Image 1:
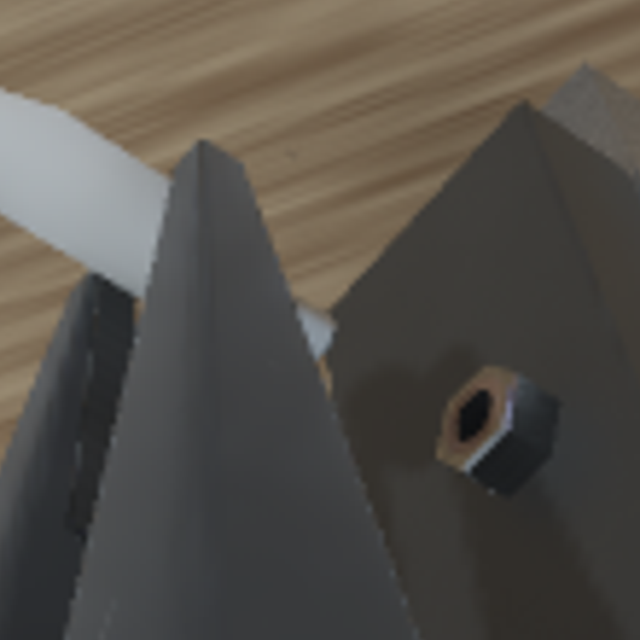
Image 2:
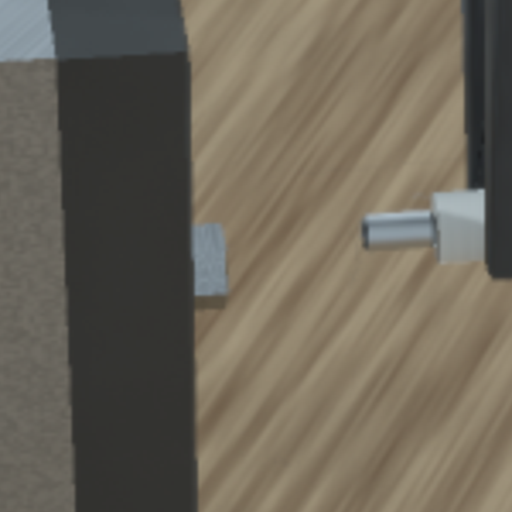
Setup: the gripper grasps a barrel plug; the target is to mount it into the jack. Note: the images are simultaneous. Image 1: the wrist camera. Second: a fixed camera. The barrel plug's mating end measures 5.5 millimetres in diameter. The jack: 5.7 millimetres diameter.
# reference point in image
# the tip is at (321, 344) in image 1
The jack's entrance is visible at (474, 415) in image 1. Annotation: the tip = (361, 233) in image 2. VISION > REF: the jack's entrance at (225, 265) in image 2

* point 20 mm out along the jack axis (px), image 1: (317, 319)

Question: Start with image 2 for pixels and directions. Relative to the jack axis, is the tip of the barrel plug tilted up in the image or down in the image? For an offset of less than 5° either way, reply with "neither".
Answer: neither
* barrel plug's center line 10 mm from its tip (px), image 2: (429, 229)

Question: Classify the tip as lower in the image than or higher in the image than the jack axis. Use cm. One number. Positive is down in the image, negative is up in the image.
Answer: -0.32

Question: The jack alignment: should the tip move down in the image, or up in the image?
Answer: down

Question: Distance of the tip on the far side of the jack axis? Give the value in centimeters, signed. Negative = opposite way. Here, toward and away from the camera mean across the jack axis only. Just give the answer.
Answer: -0.28

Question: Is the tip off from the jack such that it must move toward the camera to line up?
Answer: no
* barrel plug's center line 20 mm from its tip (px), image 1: (152, 238)
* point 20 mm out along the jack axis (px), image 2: (360, 255)
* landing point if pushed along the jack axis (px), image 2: (224, 243)
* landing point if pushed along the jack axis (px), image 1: (482, 441)
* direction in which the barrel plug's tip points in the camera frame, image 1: [0.78, 0.52, 0.35]
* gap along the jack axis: 2.00 cm

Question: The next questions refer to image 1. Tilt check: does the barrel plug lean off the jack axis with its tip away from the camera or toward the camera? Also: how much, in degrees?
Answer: away, 2°
